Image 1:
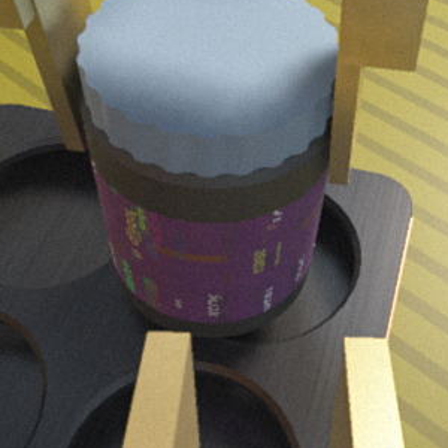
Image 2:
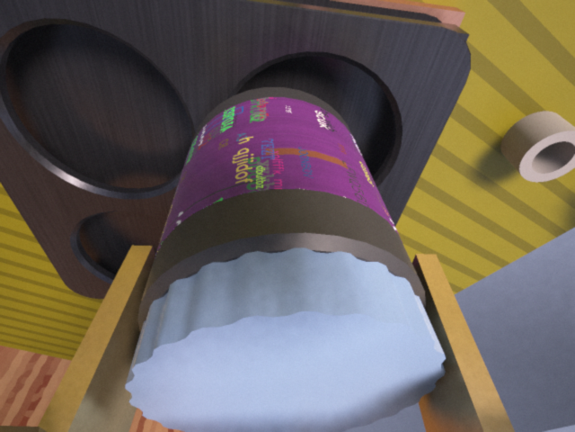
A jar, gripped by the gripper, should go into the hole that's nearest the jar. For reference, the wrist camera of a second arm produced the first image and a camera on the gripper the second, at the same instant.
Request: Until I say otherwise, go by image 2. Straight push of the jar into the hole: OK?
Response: No. Swing the jar's back end 5 degrees left, pivoting on its leading end. Move the jar 13.6 mm right and 6.2 mm closer to the camera. Then push it straight in.
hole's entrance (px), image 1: (256,252)
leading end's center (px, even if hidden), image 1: (213,255)
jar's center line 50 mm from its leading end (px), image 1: (212,149)
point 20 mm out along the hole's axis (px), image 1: (254,216)
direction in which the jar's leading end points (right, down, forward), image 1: [-0.07, 0.58, 0.81]
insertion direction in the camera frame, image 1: [0.02, 0.57, 0.82]
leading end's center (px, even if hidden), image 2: (274,167)
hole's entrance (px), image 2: (308,149)
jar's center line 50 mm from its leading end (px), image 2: (280,264)
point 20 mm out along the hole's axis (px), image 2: (310,180)
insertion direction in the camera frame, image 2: [0.02, -0.68, 0.73]
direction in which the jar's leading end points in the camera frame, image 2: [-0.07, -0.66, 0.75]
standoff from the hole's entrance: 3.8 mm
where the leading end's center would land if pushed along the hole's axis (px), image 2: (274,162)
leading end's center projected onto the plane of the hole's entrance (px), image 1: (214,261)
